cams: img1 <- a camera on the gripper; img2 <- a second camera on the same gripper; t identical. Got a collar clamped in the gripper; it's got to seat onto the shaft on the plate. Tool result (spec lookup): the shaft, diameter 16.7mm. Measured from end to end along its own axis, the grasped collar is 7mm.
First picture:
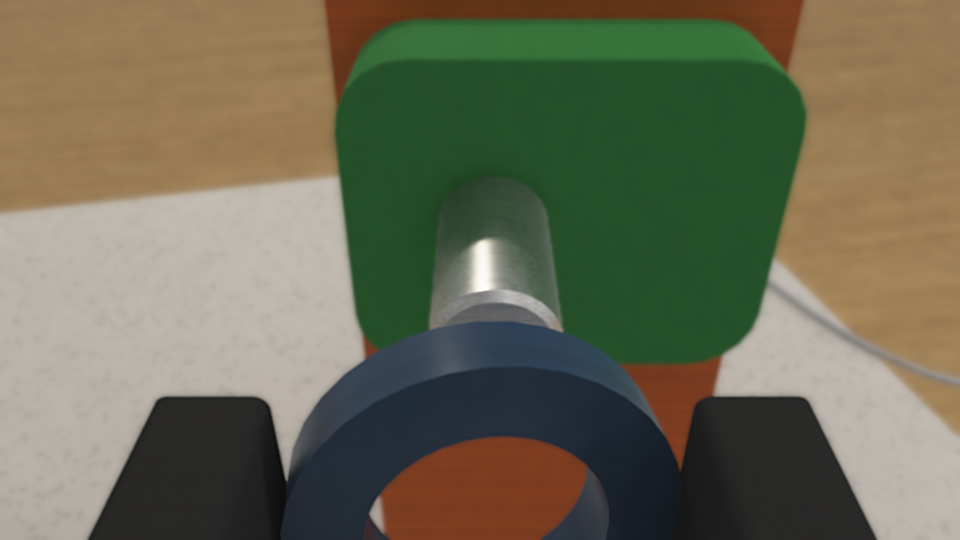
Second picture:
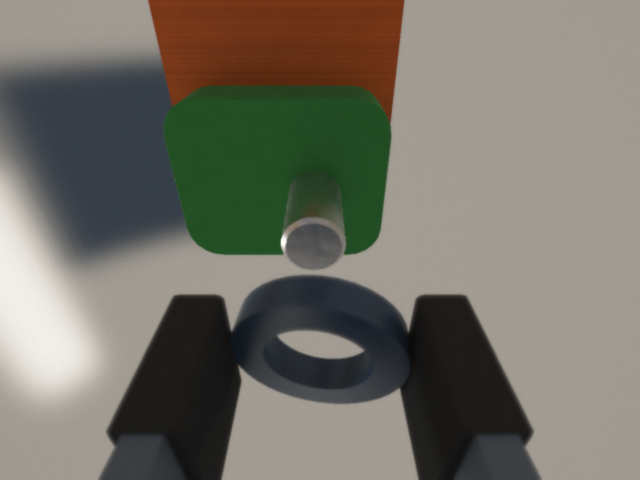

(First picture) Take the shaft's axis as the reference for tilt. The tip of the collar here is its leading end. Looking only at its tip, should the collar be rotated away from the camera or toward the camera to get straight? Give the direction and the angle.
Toward the camera, 7°
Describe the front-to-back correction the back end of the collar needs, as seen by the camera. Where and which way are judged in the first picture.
Leaning away from the camera
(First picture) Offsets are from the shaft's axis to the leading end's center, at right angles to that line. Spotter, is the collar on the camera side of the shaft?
Yes
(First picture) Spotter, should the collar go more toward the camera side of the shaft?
No
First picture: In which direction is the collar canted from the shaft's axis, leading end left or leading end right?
left
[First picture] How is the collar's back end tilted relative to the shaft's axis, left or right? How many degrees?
right, 8°
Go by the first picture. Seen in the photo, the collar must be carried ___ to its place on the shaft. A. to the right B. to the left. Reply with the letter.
A
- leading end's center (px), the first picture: (477, 479)
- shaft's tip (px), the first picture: (495, 350)
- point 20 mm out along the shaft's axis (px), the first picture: (498, 479)
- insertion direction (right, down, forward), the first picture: [0.00, -0.57, 0.82]
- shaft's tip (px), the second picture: (313, 247)
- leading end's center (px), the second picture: (322, 331)
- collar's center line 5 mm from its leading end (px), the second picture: (318, 353)
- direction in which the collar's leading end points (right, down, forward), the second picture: [0.14, -0.66, 0.74]
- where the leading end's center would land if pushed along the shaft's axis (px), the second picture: (321, 260)
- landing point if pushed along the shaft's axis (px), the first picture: (478, 322)
